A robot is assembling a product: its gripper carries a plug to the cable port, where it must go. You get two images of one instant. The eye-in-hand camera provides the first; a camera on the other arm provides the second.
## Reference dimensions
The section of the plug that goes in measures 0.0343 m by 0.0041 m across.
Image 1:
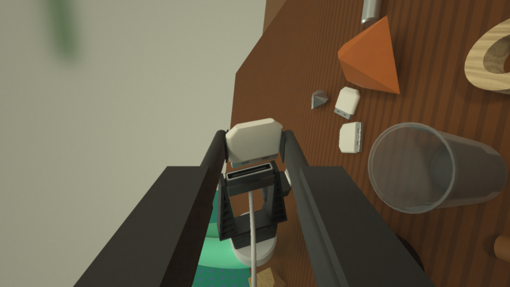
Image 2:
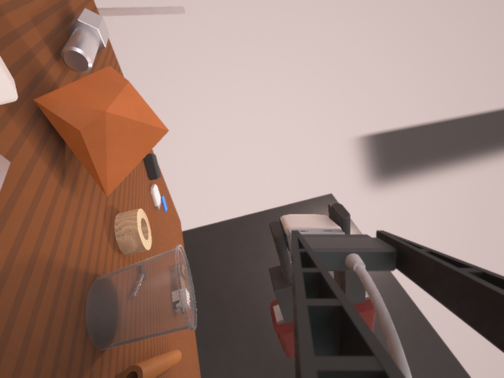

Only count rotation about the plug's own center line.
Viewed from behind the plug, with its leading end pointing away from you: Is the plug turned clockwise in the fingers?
no
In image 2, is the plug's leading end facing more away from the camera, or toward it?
toward
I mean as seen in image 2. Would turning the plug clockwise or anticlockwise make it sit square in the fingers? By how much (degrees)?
anticlockwise, 17 degrees
